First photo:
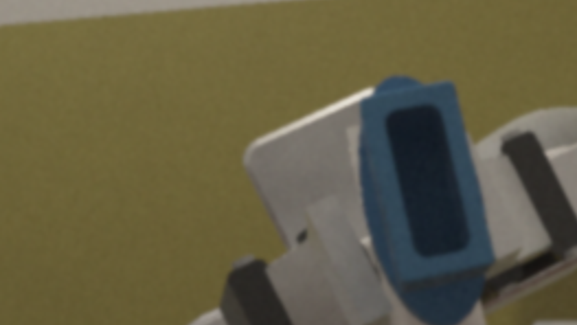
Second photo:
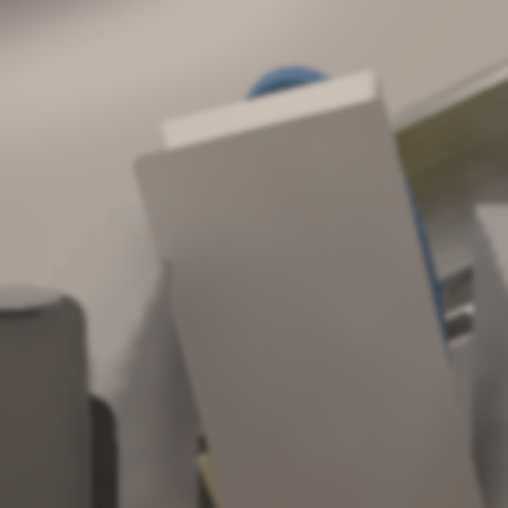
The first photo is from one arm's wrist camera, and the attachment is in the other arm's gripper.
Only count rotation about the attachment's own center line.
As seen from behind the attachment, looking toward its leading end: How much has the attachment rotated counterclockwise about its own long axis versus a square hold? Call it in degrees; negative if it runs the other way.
13.7
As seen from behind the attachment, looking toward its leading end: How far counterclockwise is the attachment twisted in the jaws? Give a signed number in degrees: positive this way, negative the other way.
13.7
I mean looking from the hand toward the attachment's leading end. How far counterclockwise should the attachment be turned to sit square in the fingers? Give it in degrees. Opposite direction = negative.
-13.7
